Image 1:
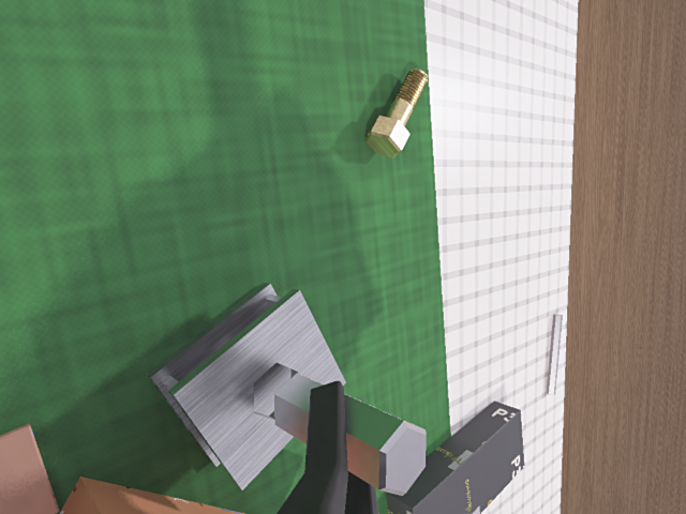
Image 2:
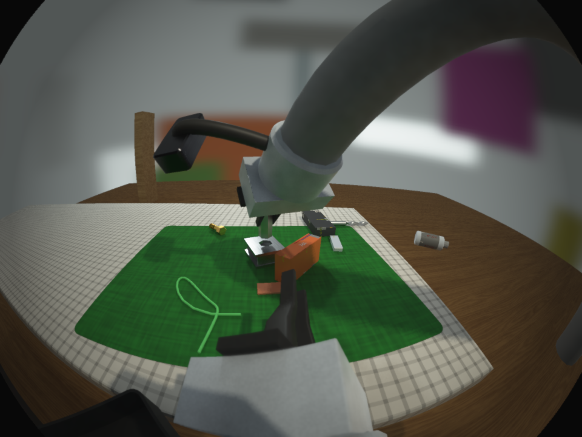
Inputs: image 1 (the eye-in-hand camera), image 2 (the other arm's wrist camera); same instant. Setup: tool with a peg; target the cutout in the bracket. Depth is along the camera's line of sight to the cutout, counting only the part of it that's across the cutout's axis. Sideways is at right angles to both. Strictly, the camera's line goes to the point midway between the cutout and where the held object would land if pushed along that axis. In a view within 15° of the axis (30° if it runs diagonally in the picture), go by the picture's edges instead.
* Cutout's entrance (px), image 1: [276, 391]
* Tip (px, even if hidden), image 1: [294, 401]
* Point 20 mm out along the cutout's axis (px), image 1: [311, 410]
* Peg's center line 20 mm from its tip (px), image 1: [333, 422]
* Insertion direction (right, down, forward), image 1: [-0.65, -0.09, 0.76]
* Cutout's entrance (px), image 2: [265, 243]
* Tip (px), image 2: [265, 236]
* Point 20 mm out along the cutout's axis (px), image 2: [265, 230]
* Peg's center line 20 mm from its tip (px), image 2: [265, 223]
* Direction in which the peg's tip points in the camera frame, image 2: [-0.04, 0.94, 0.34]
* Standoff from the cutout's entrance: 10.8 mm
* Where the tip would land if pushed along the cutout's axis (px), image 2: [265, 243]
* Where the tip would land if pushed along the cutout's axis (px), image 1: [276, 391]

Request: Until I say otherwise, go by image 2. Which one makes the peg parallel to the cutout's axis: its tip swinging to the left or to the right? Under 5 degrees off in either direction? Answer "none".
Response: none

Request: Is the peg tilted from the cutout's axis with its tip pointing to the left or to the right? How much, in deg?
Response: 0 degrees
